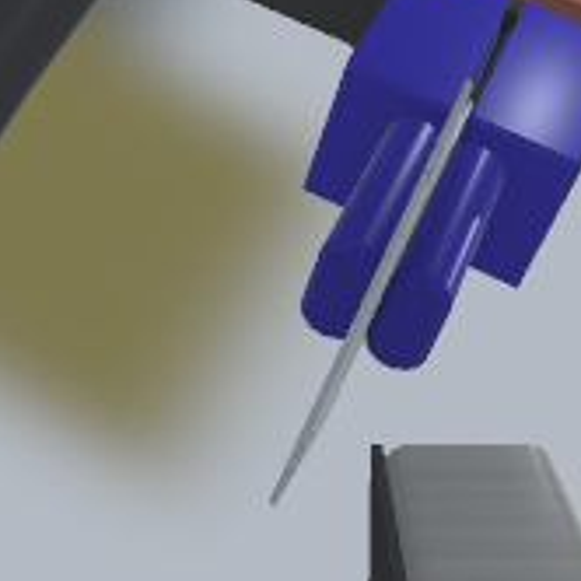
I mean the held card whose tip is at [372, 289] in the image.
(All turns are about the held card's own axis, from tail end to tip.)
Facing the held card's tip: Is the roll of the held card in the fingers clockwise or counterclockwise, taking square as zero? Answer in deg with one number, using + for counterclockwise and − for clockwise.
0
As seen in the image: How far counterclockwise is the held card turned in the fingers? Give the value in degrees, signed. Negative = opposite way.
0
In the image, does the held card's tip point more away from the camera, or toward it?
Toward
